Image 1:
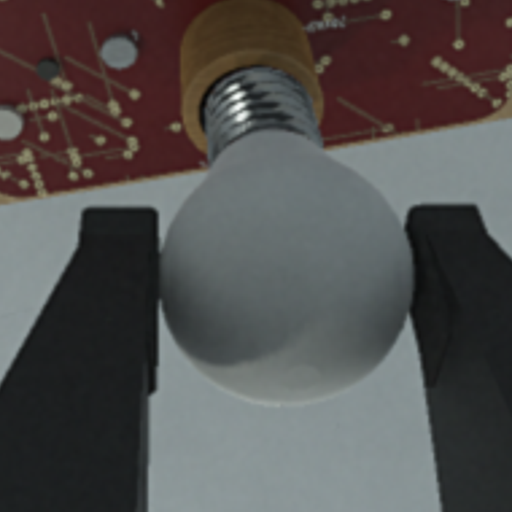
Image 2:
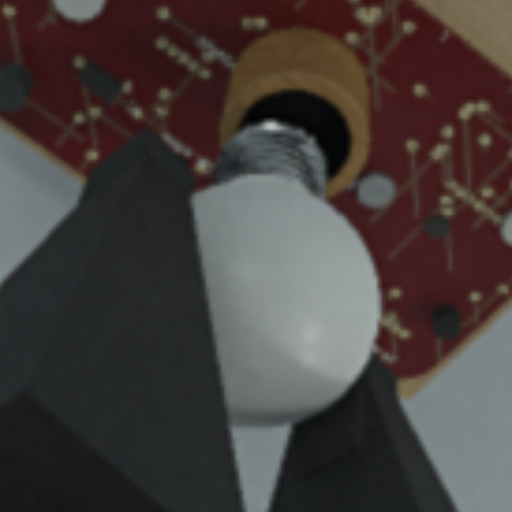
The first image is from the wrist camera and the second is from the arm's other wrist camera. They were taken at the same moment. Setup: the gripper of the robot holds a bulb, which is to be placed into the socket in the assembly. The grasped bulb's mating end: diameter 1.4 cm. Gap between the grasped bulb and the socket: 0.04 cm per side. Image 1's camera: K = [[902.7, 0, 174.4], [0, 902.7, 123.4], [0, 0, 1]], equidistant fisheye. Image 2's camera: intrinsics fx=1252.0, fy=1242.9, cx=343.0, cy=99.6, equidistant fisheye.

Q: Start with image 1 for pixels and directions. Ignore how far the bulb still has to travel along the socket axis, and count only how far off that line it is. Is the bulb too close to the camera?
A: Yes.
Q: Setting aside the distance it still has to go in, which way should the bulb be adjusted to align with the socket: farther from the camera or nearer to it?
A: Farther
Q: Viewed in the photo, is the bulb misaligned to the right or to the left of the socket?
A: Right
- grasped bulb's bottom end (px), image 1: (258,109)
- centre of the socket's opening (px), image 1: (253,112)
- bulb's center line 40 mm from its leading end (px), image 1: (297,353)
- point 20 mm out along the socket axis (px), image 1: (267,211)
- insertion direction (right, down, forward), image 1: [-0.01, -0.58, 0.81]
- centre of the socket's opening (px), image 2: (294,141)
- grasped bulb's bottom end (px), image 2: (271,170)
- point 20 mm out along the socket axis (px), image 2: (286,221)
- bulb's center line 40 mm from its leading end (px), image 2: (246,361)
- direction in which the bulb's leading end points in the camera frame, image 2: [0.01, -0.42, 0.91]
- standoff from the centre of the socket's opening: 0.0042 m
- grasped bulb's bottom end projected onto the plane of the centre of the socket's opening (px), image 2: (273,154)
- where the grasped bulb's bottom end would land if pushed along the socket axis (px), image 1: (255,91)
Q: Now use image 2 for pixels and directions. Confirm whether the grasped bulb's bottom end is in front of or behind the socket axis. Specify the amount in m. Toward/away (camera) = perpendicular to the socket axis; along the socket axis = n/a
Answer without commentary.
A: behind, 0.0022 m
